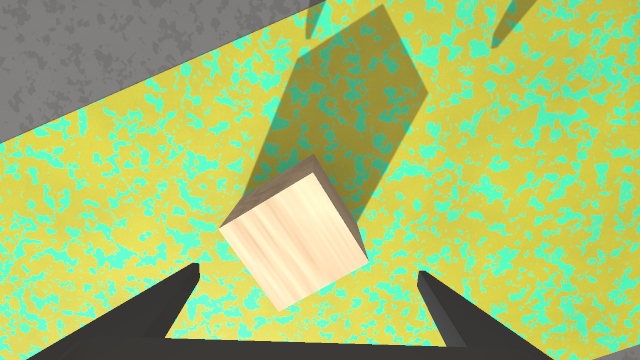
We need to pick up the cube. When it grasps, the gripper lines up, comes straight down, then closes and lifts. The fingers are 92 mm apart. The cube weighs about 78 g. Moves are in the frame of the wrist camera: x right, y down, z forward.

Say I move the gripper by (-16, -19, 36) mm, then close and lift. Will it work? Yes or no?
Yes

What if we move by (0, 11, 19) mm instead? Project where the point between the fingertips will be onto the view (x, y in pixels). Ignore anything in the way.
(310, 286)

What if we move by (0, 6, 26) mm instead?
(311, 272)
